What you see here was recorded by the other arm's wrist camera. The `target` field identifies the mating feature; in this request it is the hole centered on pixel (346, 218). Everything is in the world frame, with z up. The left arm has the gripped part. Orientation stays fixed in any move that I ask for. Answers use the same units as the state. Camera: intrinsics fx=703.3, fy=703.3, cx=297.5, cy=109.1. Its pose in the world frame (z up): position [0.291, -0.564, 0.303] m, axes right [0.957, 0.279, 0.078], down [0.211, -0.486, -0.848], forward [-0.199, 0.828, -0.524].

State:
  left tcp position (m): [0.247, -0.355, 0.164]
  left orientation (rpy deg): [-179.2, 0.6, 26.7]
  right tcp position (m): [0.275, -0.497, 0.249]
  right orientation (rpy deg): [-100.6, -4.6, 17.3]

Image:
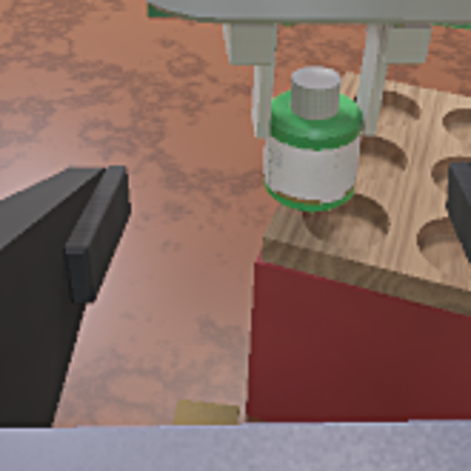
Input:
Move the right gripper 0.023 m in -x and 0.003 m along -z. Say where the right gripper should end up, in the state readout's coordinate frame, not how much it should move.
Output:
[0.252, -0.497, 0.246]
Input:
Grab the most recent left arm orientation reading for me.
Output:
[-179.2, 0.6, 26.7]
